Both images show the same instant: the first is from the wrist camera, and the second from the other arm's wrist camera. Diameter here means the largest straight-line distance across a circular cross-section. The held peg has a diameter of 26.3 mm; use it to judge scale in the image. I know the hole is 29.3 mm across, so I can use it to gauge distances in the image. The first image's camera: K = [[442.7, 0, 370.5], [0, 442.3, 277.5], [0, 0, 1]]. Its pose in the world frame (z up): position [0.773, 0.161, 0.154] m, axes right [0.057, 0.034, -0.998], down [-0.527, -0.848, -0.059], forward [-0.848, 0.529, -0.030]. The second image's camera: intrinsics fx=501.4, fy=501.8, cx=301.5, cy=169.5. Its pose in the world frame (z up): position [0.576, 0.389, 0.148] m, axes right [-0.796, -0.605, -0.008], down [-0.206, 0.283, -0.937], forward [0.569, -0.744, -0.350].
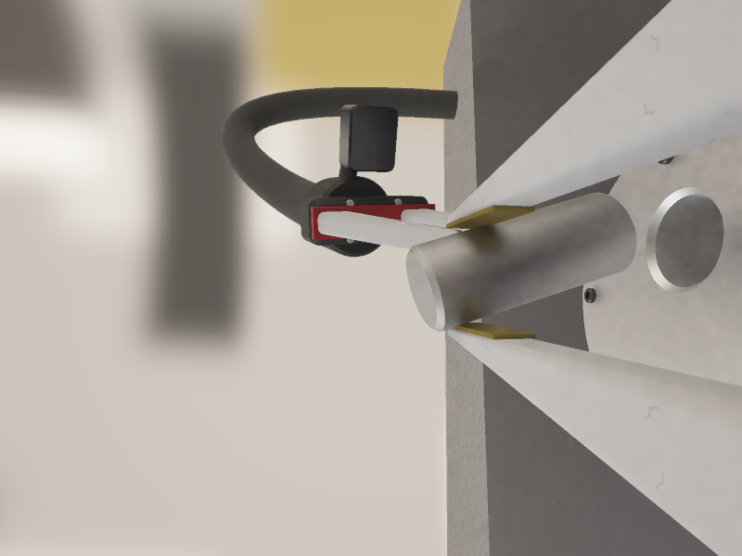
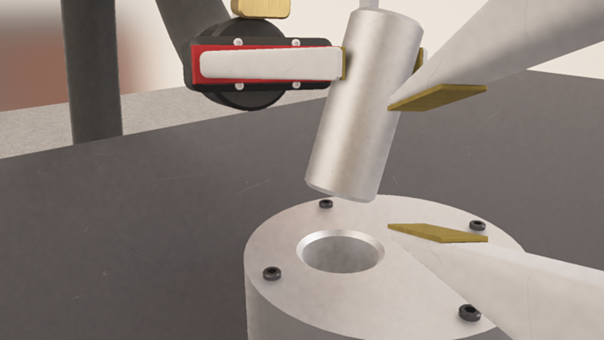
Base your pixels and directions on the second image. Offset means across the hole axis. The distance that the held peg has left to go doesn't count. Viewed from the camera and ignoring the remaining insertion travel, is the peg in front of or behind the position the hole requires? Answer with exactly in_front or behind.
in_front
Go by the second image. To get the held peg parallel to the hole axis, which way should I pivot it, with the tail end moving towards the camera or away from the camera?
Towards
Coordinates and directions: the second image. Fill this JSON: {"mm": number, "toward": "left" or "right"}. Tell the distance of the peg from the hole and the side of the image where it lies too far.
{"mm": 1.1, "toward": "left"}
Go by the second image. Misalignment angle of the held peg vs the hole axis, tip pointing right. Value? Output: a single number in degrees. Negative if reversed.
-15
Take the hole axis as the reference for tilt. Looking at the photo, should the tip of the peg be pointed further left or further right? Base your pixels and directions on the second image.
It should be pointed further right.
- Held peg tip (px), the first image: [607, 232]
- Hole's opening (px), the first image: [680, 240]
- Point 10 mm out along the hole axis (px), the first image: [649, 238]
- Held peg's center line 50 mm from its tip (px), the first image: [462, 277]
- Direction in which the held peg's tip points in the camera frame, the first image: [0.95, -0.29, 0.16]
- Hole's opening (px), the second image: [340, 249]
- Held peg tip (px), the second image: [338, 193]
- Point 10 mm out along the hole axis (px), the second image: [340, 225]
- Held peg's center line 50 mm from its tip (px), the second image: [377, 56]
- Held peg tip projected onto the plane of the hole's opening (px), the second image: [337, 250]
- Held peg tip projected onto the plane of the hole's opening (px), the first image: [680, 236]
